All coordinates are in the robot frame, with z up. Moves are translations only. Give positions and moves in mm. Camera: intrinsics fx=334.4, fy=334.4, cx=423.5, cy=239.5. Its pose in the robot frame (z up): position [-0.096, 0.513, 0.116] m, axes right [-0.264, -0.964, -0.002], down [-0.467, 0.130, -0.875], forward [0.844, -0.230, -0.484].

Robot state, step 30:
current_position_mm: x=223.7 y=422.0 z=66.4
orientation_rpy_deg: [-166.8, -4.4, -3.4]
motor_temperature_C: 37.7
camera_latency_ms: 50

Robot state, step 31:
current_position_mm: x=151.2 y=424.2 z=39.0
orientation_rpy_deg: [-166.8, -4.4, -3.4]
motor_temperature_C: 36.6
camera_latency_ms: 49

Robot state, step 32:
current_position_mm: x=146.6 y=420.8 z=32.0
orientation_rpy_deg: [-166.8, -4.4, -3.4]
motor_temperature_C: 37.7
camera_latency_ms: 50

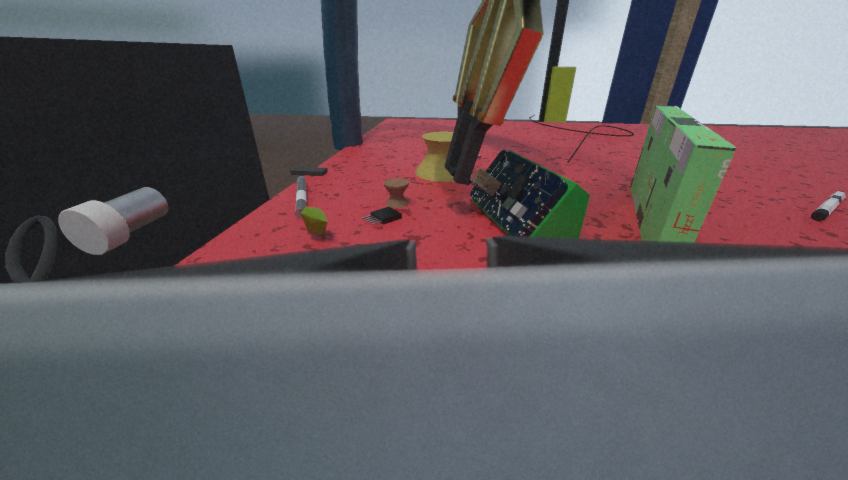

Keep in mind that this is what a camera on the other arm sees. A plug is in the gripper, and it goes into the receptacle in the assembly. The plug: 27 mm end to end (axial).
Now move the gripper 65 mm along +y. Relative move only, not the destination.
x=0.0 y=65.0 z=0.0
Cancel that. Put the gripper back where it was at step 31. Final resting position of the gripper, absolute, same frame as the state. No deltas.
x=151.2 y=424.2 z=39.0
